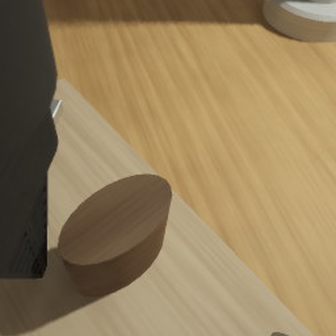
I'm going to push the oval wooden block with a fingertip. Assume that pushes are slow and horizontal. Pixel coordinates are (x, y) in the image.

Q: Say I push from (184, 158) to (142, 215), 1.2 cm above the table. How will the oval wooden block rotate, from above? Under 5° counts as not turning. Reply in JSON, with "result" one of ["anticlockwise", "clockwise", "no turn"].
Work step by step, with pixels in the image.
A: In the image, it goes mostly down.
The center of mass is at (118, 238). Projected to the push's height, it's at (119, 247).
The push's line passes through the center of mass.
Pushing down, through the center of mass, slides it with almost no turn.
Answer: {"result": "no turn"}
